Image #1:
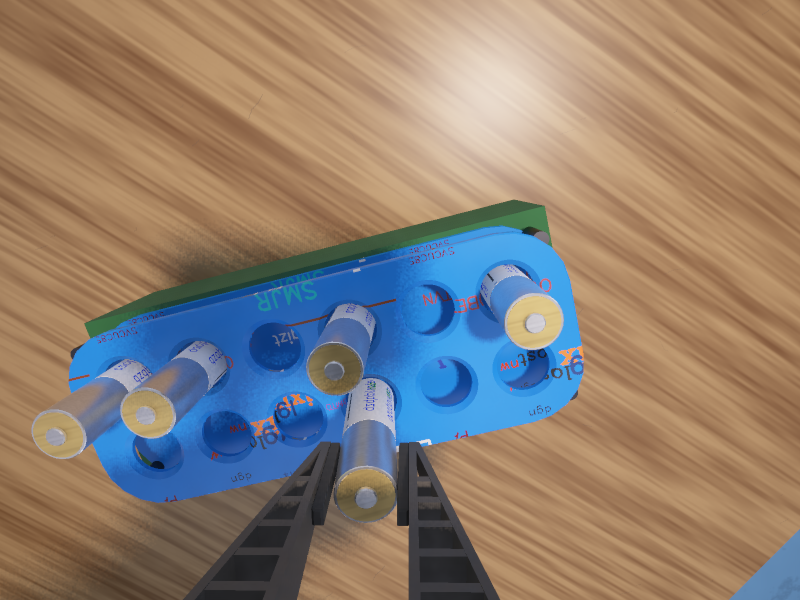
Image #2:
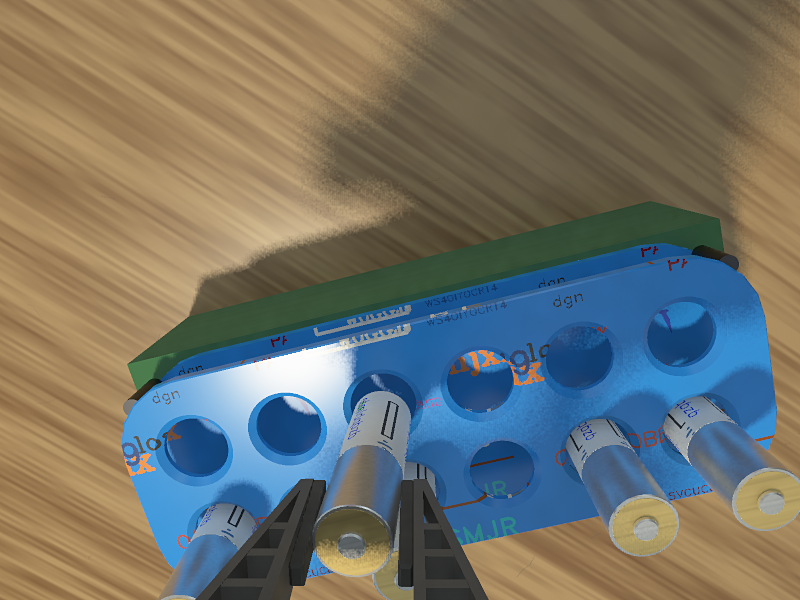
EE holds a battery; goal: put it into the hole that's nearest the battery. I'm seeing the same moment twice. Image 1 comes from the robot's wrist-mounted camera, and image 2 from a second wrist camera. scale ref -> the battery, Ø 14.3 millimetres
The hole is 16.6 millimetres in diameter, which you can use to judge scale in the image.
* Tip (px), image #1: (371, 398)
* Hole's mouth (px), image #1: (371, 402)
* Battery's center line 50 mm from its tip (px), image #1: (366, 495)
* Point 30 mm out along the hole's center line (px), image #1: (362, 453)
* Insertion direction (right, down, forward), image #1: [0.02, -0.24, 0.97]
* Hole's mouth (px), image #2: (383, 407)
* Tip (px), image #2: (382, 417)
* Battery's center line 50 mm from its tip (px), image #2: (352, 542)
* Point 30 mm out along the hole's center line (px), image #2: (376, 467)
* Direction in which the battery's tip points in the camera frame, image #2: [0.07, -0.25, 0.97]
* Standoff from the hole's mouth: 1 mm
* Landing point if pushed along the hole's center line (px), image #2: (382, 415)
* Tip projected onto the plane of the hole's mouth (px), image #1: (371, 396)
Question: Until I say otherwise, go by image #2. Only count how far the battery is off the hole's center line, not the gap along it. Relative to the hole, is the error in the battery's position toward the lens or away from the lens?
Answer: Away from the lens
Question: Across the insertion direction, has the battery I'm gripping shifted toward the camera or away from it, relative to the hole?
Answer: It has shifted away from the camera.
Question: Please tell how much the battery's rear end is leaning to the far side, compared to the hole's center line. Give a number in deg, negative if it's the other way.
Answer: 1
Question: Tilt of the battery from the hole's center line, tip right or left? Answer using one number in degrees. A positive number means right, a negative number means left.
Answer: 3
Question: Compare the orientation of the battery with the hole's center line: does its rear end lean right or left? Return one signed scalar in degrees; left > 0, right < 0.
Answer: 3
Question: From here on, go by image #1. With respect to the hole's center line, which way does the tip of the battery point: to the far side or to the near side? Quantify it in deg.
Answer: Far side, 1°
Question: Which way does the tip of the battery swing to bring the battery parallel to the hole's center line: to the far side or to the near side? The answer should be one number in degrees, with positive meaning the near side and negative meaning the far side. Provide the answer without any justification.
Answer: 1
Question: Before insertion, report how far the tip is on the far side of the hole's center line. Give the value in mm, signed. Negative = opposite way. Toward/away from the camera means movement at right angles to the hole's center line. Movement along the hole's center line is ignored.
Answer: -2
